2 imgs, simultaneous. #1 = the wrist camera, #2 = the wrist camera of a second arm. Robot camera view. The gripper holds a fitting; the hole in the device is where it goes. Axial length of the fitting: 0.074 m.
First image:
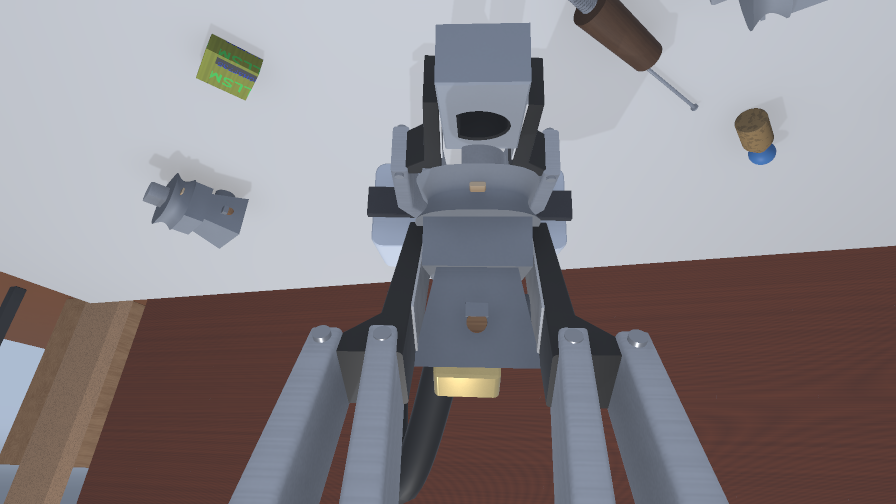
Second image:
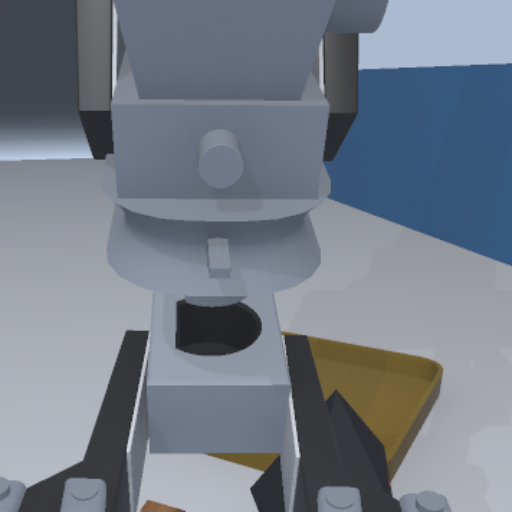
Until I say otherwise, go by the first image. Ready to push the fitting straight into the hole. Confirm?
Yes. It's lined up and straight, so guide it straight in.
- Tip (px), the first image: (477, 155)
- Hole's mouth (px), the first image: (478, 126)
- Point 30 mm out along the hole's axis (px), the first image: (477, 205)
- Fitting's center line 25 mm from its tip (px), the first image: (477, 221)
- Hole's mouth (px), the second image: (209, 324)
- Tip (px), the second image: (210, 282)
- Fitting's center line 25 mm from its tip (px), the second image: (213, 172)
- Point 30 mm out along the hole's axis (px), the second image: (212, 201)
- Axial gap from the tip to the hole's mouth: 11.0 mm
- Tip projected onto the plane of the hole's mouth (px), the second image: (209, 324)
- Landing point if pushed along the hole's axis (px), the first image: (478, 126)
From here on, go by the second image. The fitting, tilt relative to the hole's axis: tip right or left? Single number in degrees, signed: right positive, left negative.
0.0
